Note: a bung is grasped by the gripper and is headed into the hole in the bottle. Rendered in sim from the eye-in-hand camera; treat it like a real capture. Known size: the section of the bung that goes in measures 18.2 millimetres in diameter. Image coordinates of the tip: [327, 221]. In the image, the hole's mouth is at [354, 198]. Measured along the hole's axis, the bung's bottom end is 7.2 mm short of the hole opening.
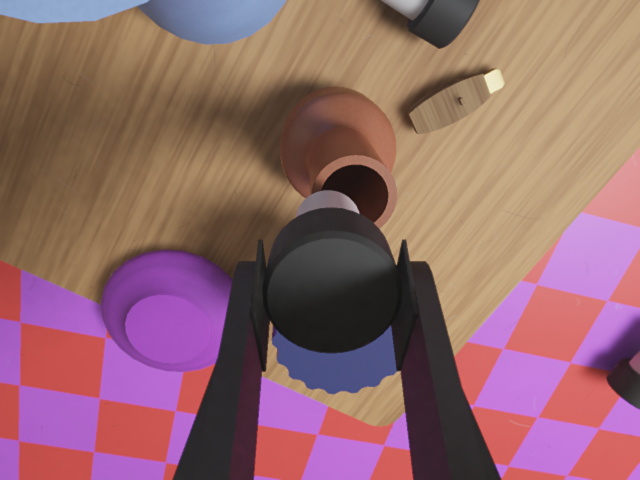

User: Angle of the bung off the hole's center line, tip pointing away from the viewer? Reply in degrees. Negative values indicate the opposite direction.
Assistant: 2
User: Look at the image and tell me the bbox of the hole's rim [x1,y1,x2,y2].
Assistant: [320, 164, 388, 229]
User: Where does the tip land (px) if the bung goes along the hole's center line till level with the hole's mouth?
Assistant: [326, 211]
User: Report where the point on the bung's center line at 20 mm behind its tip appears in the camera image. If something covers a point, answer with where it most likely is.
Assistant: [329, 253]
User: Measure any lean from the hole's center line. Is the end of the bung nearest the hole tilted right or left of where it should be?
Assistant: right
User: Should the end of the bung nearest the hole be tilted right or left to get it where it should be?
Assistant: left
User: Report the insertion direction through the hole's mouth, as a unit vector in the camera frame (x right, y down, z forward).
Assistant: [-0.04, -0.41, 0.91]
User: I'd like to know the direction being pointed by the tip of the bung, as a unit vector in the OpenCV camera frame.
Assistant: [-0.01, -0.39, 0.92]
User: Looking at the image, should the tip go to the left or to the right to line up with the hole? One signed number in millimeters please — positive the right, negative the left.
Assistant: 8
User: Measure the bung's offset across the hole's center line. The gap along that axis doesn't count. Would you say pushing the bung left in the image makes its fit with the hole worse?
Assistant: Yes
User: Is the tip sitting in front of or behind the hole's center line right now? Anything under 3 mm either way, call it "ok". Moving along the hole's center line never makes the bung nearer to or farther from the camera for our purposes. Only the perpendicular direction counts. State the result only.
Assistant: ok
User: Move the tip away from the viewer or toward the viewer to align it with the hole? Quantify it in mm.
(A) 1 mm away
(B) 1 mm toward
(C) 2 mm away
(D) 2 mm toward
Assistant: D
